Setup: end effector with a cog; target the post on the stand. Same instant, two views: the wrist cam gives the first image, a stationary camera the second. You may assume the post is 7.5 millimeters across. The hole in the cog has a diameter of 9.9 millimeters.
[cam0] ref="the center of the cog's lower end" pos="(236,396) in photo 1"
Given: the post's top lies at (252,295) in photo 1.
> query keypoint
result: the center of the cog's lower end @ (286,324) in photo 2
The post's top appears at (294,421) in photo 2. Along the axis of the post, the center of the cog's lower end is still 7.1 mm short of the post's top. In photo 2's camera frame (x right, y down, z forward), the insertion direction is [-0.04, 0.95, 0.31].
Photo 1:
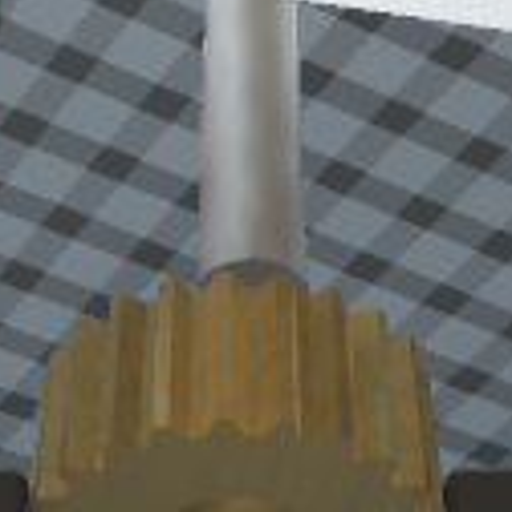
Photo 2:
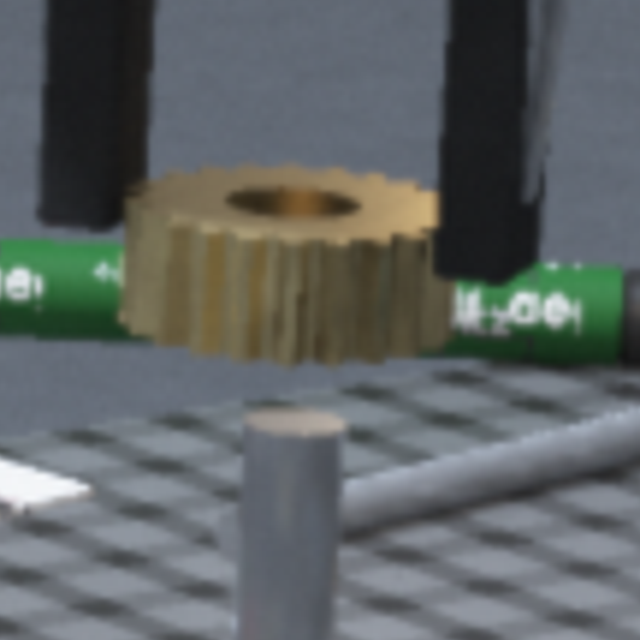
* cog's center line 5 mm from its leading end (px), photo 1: (236,476)
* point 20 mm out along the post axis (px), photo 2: (310,150)
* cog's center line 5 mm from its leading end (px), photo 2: (290,257)
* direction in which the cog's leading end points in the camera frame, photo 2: [-0.04, 0.95, 0.31]
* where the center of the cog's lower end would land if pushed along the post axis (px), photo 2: (281,419)
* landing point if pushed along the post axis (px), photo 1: (236,295)

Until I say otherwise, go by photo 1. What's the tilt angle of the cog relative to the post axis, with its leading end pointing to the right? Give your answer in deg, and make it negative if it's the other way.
0
